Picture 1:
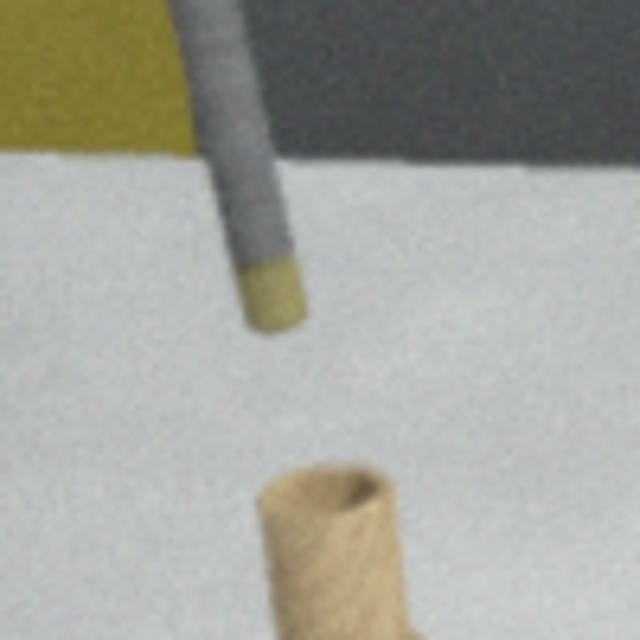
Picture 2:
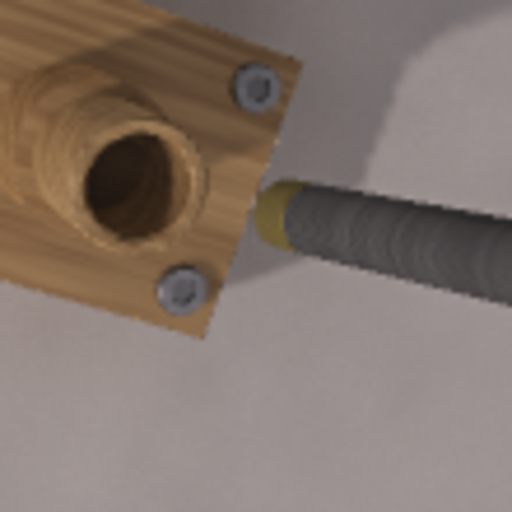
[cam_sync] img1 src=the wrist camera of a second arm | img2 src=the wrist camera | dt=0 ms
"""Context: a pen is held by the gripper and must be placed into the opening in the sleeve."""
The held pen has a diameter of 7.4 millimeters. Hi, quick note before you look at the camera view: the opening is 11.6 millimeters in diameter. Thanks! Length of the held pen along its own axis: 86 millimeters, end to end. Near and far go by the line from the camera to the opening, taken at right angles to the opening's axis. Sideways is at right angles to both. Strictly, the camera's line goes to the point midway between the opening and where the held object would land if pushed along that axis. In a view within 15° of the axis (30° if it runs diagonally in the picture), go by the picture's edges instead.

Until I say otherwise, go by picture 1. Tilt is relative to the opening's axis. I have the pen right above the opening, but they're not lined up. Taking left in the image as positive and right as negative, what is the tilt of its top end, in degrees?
6°
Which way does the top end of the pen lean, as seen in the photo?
Left
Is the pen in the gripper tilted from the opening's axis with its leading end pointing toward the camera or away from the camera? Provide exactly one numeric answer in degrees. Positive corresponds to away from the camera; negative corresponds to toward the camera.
-4
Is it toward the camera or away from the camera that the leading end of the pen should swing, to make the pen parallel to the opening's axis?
Away
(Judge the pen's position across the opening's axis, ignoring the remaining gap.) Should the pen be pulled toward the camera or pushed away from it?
pulled
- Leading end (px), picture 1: (279, 326)
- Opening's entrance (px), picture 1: (325, 489)
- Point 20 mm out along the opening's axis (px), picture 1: (306, 320)
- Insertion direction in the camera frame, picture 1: [0.05, 0.88, 0.47]
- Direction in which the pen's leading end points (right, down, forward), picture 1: [0.16, 0.90, 0.41]
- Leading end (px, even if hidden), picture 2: (282, 213)
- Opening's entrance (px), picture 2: (140, 186)
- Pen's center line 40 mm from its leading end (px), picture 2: (467, 253)
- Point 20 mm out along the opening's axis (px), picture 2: (188, 217)
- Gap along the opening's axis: 15.5 mm
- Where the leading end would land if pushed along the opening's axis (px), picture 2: (239, 190)
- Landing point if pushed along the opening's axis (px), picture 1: (294, 453)
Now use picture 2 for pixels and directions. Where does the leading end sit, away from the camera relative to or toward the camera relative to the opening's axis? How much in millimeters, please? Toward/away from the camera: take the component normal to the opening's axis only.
Away, 10.1 mm
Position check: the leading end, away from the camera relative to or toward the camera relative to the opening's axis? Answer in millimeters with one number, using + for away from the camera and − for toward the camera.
+10.1
